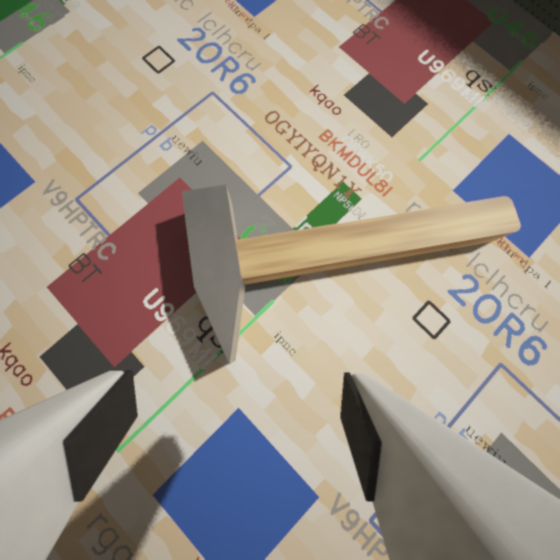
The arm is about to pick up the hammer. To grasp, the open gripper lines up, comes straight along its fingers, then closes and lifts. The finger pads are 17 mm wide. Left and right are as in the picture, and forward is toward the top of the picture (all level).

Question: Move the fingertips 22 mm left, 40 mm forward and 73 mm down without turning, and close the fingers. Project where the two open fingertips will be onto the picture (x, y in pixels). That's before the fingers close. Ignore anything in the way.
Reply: (161, 296) and (272, 298)

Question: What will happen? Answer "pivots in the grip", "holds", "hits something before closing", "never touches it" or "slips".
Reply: holds
